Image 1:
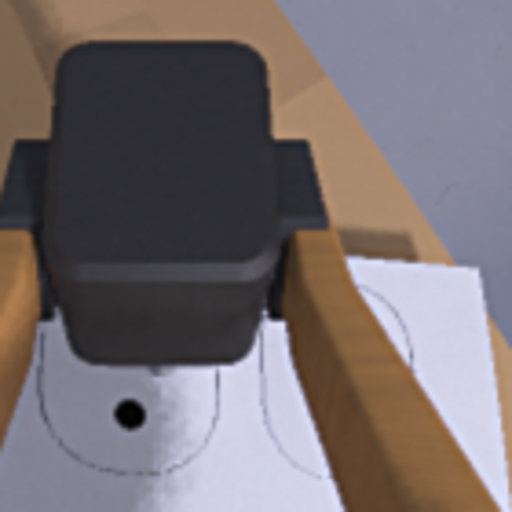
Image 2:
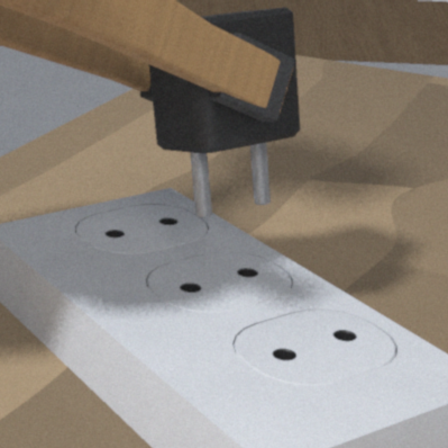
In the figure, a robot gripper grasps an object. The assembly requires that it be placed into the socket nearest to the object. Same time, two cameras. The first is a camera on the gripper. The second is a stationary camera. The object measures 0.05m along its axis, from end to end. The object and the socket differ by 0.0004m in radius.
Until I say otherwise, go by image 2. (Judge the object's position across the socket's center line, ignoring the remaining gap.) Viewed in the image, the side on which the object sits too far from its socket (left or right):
Right
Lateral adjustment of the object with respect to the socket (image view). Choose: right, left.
Left
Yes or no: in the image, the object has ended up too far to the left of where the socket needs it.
No
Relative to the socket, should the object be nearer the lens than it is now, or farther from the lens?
Nearer
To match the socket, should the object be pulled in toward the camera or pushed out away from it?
Pulled in
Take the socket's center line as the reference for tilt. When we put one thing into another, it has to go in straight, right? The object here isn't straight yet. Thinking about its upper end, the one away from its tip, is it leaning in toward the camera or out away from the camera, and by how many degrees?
Out away from the camera, 12 degrees.
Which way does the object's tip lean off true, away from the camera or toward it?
Toward
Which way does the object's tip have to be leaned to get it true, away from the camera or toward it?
Away
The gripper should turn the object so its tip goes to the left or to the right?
So the tip goes to the left.
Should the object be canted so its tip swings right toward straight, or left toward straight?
Left
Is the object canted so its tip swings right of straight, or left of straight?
Right
